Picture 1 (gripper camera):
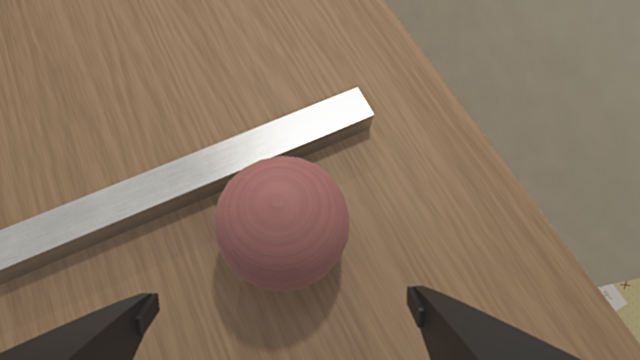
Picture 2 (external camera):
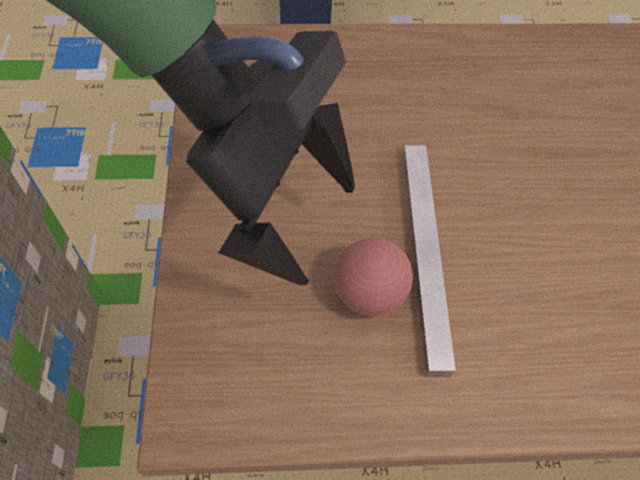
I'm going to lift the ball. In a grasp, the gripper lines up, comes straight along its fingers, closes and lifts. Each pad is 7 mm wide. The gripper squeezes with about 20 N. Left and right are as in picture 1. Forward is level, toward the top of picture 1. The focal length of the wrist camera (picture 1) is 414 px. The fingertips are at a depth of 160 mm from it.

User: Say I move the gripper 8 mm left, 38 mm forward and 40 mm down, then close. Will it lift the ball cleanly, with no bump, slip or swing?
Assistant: Yes.
